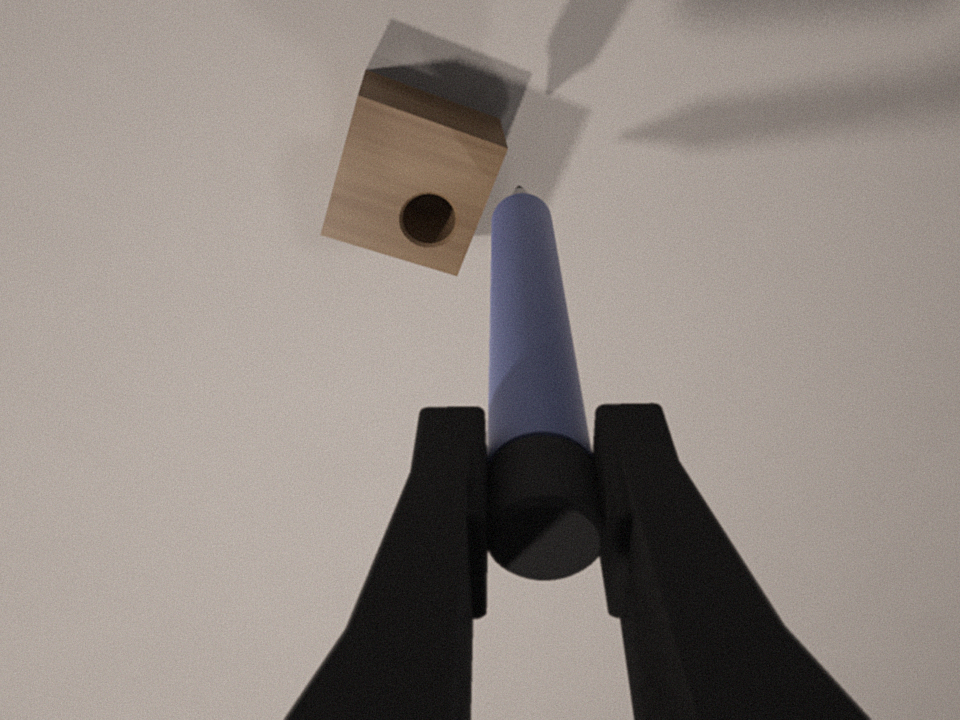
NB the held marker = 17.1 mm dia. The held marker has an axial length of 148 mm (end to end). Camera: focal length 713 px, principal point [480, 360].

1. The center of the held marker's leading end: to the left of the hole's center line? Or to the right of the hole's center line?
right
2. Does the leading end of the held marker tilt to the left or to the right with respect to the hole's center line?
right
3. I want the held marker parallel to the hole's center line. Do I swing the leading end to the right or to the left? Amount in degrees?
4 degrees left
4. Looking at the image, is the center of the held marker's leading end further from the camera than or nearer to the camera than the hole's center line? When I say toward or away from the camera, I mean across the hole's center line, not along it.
nearer
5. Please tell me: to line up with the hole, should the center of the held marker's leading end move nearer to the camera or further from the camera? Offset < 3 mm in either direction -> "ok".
further
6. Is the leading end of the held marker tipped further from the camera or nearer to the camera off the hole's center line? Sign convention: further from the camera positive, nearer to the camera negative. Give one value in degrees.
3
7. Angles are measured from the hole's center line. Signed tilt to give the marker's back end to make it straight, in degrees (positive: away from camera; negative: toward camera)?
+3°
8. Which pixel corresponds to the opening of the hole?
[429, 220]
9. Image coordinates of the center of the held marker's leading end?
[519, 188]
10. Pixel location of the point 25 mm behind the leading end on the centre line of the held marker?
[521, 217]
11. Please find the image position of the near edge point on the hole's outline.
[424, 195]
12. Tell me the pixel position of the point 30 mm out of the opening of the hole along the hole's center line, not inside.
[429, 262]
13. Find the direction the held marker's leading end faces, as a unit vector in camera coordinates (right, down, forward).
[0.02, -0.54, 0.84]
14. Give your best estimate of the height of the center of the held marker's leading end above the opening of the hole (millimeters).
7.6
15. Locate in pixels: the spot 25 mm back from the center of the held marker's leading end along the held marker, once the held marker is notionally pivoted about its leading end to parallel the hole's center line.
[528, 221]
